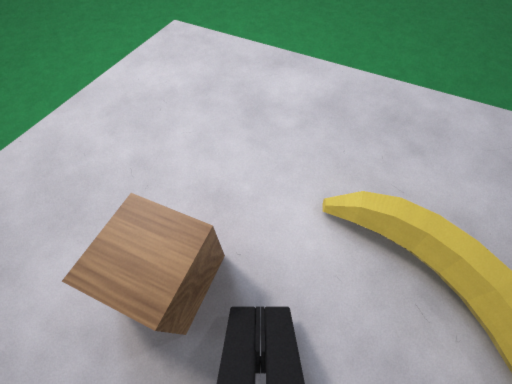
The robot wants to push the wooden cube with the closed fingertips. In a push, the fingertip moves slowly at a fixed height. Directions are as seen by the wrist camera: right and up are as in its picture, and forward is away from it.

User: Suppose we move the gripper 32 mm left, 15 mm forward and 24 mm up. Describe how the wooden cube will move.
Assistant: It slides, and turns counterclockwise by about 25° (seen from above).

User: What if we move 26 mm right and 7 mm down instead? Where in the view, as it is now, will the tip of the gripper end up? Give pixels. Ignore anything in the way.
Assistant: (309, 329)
